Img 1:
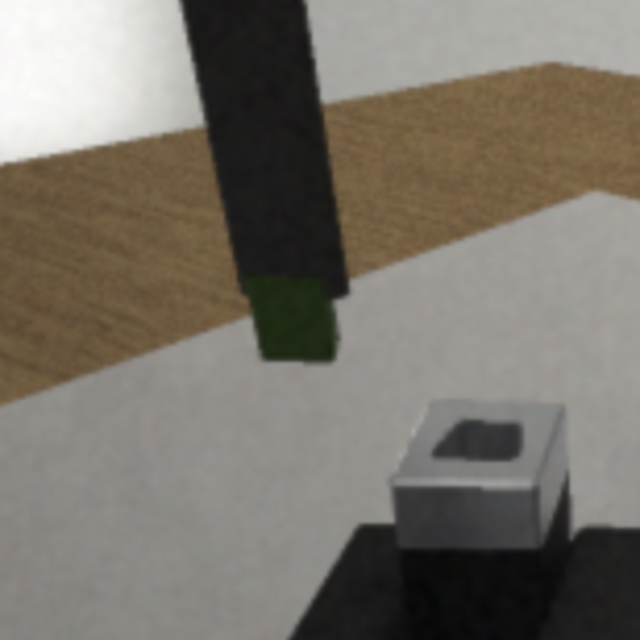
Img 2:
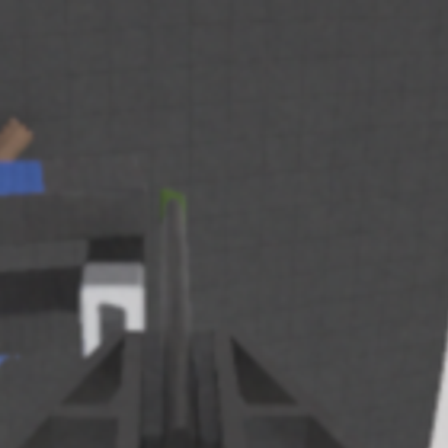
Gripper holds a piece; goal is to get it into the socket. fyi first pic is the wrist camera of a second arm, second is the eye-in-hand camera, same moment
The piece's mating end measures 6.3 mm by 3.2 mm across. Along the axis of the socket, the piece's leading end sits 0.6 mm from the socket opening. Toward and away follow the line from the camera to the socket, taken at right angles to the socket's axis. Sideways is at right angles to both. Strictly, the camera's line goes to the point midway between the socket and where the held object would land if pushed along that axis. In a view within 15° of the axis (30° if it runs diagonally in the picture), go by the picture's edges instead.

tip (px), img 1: (306, 349)
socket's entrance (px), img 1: (481, 438)
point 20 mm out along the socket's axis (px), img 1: (463, 250)
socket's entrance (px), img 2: (112, 324)
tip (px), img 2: (172, 209)
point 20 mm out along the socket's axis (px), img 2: (105, 402)
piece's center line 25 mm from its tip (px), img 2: (175, 296)
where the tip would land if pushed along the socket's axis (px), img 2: (172, 207)
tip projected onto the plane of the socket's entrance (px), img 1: (307, 354)

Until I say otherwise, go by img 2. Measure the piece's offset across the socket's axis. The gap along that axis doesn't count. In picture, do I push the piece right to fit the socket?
No

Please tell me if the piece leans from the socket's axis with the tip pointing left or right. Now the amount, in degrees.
0.0°

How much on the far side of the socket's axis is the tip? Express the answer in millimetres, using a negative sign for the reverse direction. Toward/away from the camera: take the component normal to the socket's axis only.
-19

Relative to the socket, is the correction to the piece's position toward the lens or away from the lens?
Away from the lens
